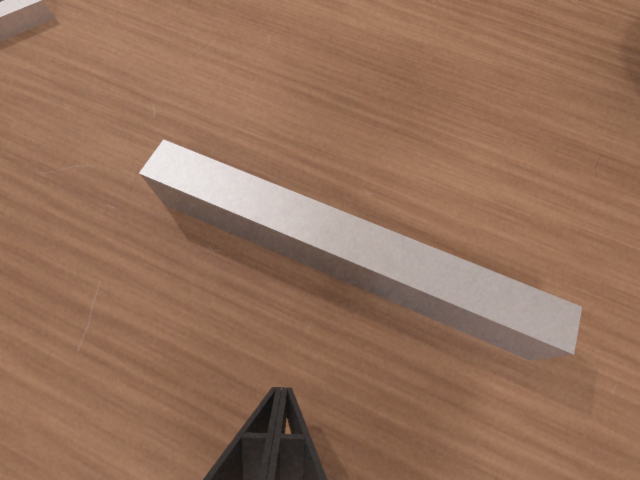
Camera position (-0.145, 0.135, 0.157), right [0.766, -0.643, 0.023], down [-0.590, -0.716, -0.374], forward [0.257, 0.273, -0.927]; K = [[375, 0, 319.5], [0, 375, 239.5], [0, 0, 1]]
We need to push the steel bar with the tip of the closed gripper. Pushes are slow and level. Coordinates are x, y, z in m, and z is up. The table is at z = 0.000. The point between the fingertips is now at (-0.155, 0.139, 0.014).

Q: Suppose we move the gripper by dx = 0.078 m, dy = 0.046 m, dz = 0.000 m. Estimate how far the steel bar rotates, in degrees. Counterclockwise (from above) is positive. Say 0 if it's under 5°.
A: -22

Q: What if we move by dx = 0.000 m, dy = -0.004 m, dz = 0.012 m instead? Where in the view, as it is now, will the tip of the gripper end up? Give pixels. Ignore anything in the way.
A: (286, 412)

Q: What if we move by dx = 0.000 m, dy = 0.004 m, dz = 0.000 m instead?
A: (274, 390)

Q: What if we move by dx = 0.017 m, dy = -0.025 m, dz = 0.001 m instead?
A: (366, 428)

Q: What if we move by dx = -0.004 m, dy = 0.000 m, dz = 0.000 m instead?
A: (271, 410)
